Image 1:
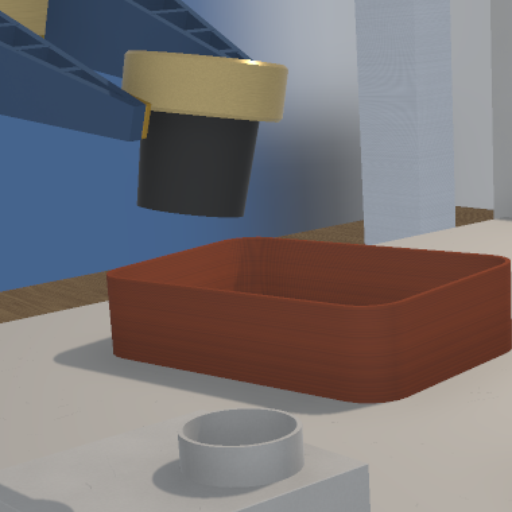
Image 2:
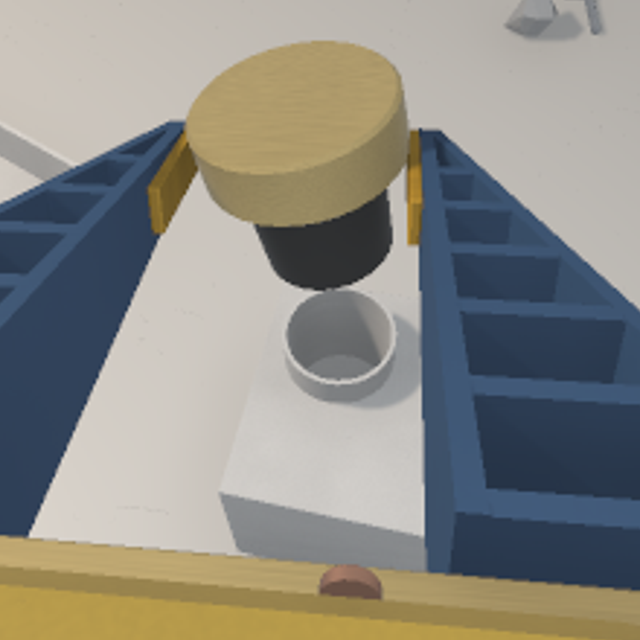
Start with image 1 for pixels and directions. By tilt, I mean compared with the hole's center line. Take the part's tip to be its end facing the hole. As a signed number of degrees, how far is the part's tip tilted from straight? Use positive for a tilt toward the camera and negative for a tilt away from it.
+3°
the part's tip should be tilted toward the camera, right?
no
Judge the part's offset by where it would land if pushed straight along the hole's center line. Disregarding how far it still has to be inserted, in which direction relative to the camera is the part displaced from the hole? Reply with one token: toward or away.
away
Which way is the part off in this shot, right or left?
It's off to the left.
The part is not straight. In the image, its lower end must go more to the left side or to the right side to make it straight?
right
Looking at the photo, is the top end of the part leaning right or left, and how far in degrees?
Right, 10°
